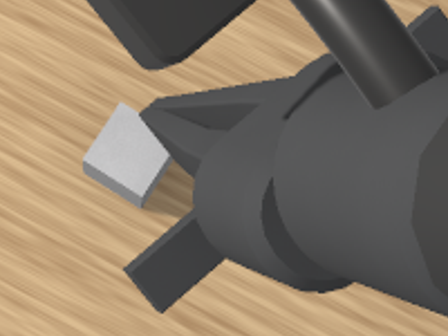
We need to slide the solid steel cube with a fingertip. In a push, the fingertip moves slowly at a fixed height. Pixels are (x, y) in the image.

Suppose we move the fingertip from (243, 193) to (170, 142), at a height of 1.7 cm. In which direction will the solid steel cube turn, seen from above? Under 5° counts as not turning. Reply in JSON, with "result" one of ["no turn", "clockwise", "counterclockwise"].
{"result": "counterclockwise"}
